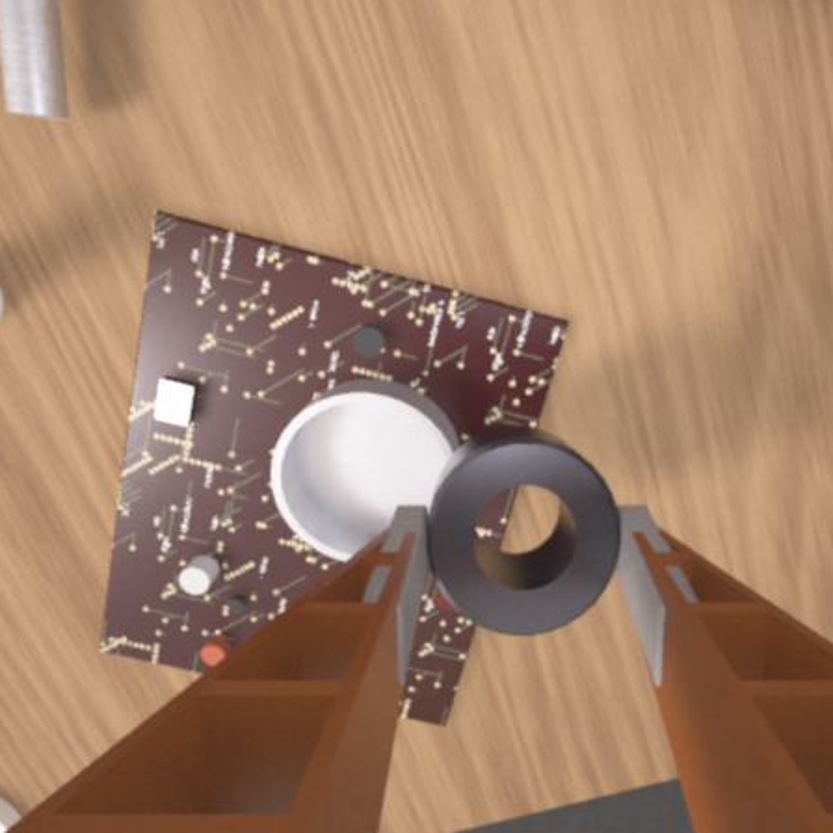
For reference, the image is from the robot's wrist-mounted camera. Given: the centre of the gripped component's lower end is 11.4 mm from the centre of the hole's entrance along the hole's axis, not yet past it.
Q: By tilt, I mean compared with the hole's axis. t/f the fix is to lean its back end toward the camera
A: false
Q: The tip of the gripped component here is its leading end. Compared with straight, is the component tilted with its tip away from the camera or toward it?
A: It's tilted with its tip away from the camera.
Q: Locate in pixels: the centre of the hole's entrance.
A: (365,482)
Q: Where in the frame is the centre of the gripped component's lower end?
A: (515,508)
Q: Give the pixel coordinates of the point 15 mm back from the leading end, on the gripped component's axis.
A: (522,529)
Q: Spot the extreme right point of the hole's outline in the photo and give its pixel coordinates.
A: (448,498)
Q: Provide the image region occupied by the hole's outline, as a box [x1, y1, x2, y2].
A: [280, 402, 449, 556]
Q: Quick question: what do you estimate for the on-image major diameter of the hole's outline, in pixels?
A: 171 px
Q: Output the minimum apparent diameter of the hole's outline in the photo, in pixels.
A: 153 px
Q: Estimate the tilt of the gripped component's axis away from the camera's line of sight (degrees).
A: 16 degrees
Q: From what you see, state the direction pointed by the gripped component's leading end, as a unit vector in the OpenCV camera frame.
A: [-0.05, 0.03, 1.00]
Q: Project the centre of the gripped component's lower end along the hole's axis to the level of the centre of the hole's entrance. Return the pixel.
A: (514,483)
